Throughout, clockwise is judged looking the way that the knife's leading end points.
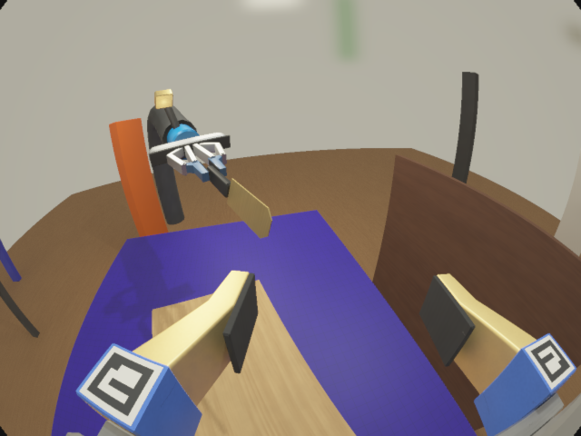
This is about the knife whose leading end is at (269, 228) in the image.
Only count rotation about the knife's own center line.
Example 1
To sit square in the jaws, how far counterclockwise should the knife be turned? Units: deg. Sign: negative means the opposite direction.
-17
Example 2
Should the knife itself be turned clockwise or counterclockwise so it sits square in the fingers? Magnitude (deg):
17 degrees clockwise
